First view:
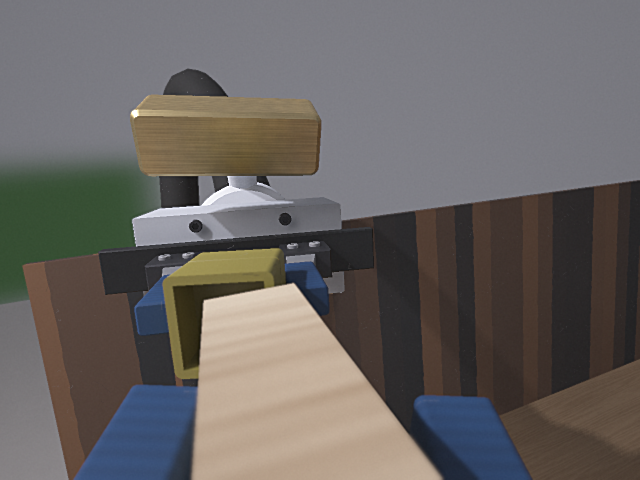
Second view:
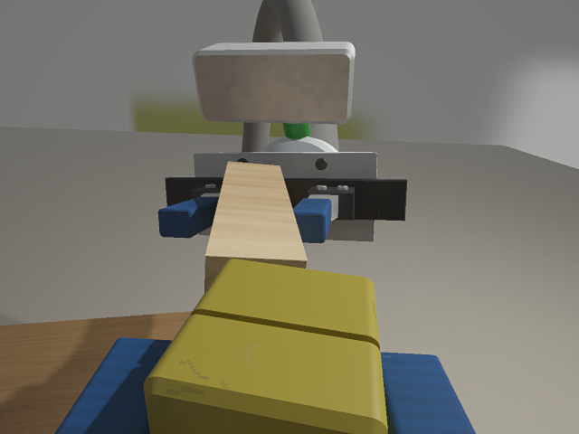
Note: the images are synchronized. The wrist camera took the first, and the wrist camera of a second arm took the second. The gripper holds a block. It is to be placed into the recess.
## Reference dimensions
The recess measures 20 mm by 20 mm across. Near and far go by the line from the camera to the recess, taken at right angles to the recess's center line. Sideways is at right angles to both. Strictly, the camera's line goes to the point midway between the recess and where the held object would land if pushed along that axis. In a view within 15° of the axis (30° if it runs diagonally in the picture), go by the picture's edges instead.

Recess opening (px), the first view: (222, 326)
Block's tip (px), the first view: (256, 333)
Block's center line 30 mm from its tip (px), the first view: (281, 420)
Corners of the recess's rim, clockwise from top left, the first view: (172, 285), (263, 280), (271, 365), (183, 370)
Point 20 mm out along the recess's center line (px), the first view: (194, 373)
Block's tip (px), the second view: (253, 300)
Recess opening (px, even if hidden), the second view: (293, 328)
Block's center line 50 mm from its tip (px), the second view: (252, 204)
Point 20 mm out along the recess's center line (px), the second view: (307, 269)
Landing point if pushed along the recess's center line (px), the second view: (245, 319)
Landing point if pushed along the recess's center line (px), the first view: (260, 322)
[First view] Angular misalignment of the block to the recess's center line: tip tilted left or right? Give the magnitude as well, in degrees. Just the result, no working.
Left, 13.2°
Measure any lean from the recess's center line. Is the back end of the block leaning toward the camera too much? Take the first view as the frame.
Yes
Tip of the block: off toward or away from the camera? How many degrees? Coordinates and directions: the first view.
Away, 8.1°
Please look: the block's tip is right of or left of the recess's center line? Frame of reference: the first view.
Right
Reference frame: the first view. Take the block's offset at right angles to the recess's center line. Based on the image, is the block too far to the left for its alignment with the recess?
No
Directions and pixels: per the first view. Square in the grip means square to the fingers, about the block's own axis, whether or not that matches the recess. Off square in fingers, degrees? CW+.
-9.1°
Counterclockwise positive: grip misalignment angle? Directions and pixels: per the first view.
+9.1°
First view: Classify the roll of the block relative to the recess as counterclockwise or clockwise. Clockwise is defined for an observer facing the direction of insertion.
Counterclockwise
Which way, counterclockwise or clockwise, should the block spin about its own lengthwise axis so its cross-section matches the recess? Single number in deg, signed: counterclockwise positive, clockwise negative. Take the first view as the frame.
-3.2
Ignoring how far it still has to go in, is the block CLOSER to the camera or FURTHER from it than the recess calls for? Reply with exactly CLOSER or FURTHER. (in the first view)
CLOSER
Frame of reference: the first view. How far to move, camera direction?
4.6 mm away from the camera.
